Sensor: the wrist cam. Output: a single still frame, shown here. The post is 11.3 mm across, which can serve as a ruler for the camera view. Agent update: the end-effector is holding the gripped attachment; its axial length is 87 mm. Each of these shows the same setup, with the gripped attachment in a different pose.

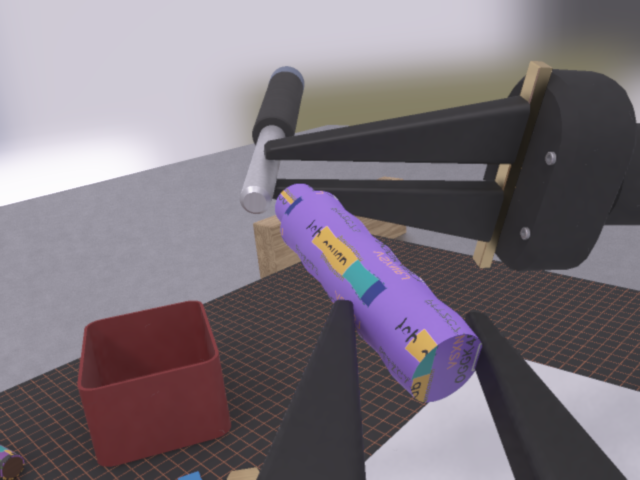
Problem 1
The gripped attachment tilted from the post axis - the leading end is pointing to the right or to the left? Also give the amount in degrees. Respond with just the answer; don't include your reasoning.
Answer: left, 28°

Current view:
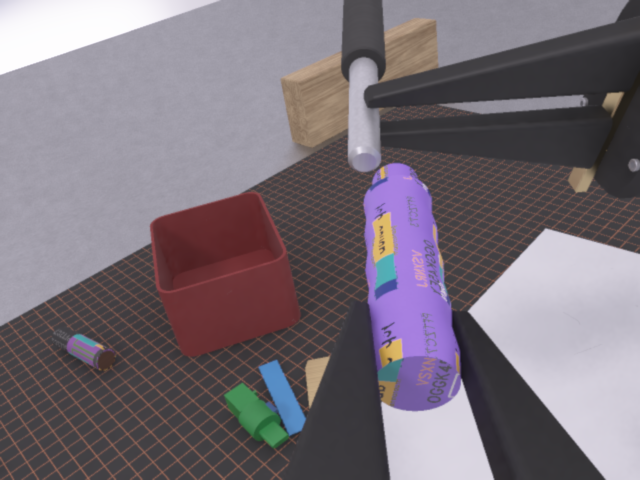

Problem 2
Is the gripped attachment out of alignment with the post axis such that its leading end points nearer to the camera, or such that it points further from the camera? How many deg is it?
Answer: further, 8°

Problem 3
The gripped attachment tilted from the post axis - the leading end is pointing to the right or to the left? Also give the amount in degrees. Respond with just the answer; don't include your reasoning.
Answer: left, 1°

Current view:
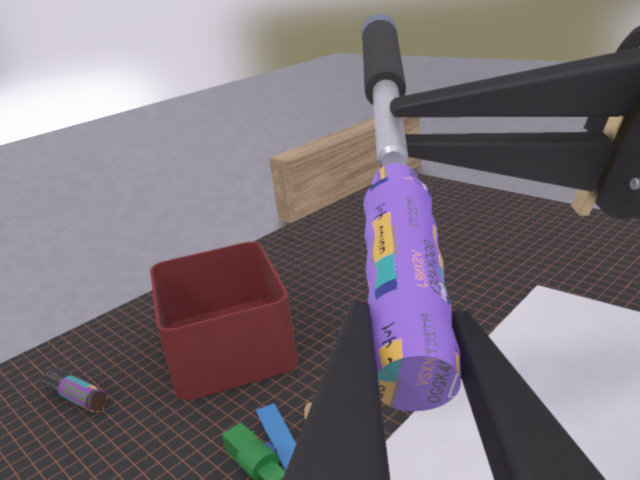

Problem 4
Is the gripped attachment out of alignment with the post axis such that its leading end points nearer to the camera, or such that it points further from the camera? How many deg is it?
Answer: 0°

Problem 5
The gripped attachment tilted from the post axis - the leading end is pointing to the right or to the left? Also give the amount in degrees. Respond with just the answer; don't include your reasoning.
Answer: 0°

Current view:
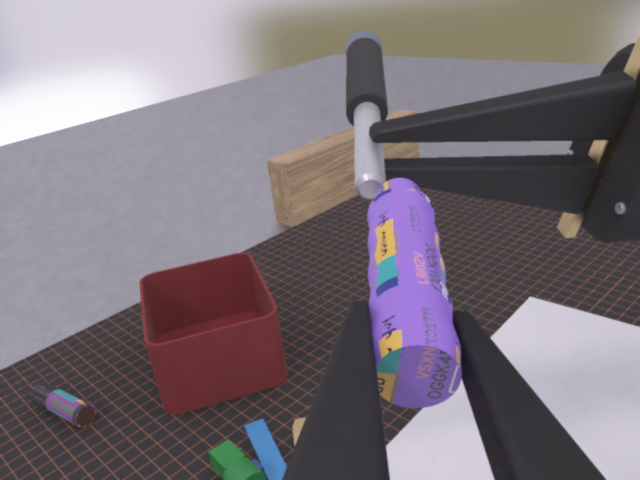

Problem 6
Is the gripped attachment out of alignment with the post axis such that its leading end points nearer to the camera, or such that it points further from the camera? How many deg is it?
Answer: further, 6°

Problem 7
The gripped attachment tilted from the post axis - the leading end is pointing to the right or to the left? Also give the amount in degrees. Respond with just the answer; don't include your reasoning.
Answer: right, 1°

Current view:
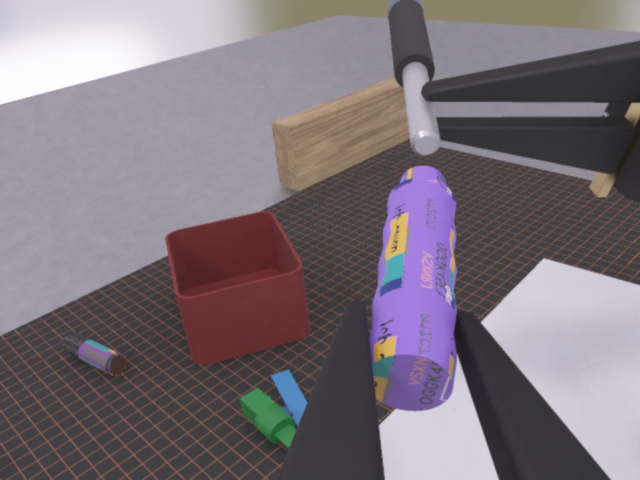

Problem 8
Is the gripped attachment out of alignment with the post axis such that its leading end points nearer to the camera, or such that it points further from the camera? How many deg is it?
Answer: further, 5°

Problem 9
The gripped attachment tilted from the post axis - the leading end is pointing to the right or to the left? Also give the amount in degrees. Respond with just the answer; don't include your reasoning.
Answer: right, 6°

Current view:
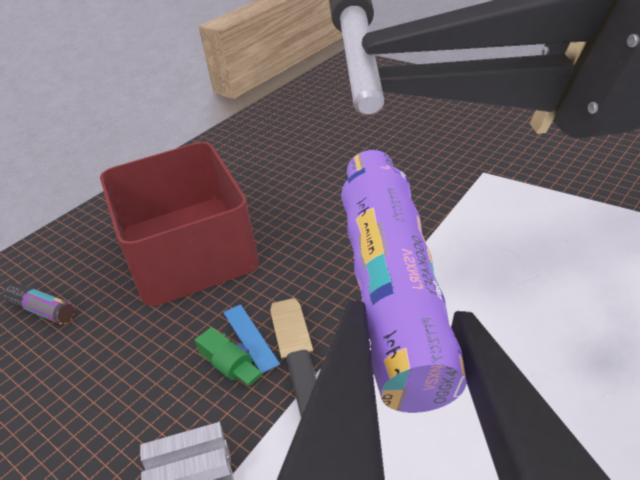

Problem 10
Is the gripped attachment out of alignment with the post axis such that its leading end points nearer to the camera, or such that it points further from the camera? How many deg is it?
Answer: further, 7°

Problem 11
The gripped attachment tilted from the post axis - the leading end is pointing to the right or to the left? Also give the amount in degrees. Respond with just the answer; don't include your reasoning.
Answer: left, 3°
